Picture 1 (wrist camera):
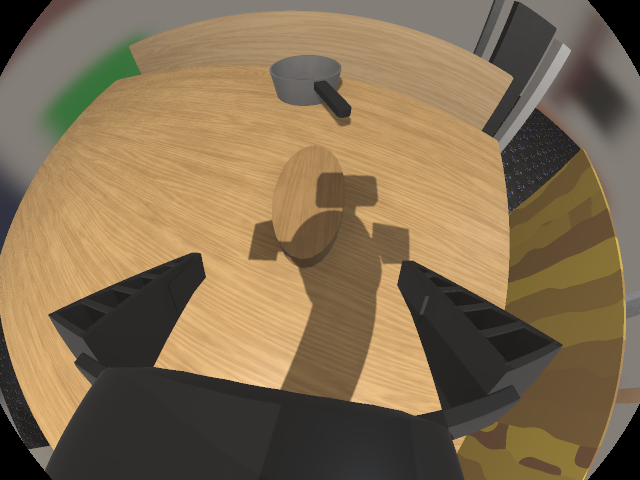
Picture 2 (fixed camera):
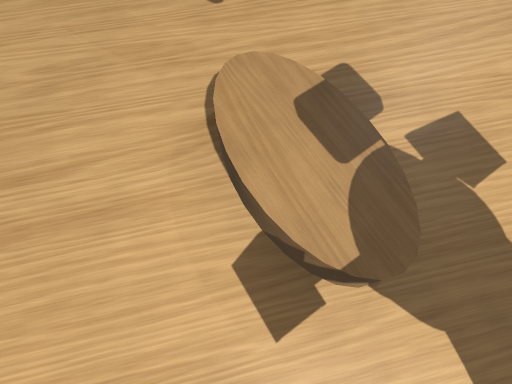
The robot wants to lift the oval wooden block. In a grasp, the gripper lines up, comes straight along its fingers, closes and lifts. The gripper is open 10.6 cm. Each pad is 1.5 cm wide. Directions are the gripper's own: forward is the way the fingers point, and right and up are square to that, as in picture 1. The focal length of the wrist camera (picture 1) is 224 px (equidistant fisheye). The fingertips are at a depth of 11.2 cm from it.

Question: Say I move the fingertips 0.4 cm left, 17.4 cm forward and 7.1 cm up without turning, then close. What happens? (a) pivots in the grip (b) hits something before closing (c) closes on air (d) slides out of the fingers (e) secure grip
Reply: c

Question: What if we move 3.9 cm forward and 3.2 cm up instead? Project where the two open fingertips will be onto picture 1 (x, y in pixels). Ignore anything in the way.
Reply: (224, 193) and (388, 197)

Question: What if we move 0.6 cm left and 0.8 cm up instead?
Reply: (191, 251) and (390, 259)

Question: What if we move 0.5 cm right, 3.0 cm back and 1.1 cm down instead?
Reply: (191, 316) and (421, 326)

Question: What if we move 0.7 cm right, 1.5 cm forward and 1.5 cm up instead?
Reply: (222, 230) and (407, 236)

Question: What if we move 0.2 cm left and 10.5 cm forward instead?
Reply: (252, 212) and (362, 215)

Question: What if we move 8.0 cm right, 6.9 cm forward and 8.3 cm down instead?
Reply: (334, 309) and (434, 306)

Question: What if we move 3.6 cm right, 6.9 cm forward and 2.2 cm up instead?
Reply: (284, 198) and (417, 204)

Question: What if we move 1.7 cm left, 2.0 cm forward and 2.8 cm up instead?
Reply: (188, 206) and (367, 208)
